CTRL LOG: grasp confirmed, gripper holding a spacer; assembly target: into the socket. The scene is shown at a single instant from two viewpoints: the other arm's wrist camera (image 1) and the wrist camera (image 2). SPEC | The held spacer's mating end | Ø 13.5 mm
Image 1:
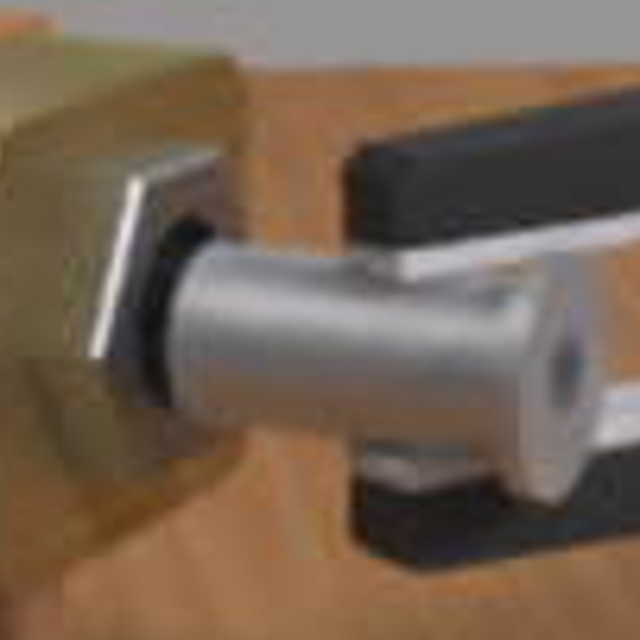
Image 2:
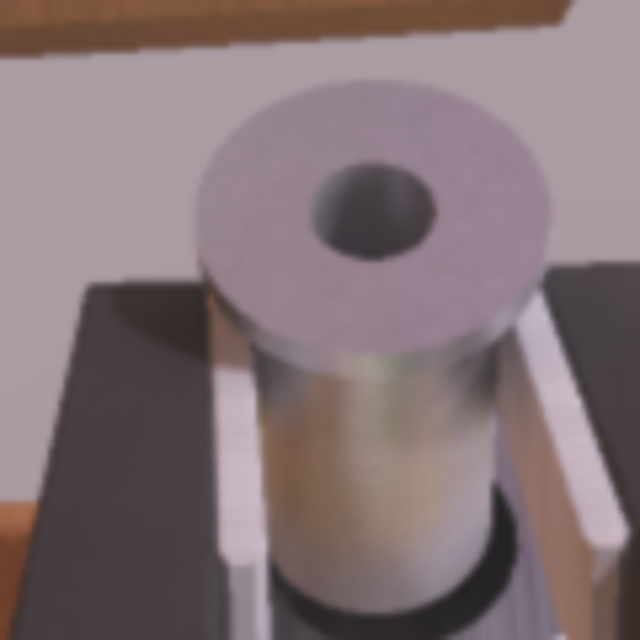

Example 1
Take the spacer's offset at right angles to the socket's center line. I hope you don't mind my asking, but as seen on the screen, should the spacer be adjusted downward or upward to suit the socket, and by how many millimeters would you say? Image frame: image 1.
Upward, 0.9 mm
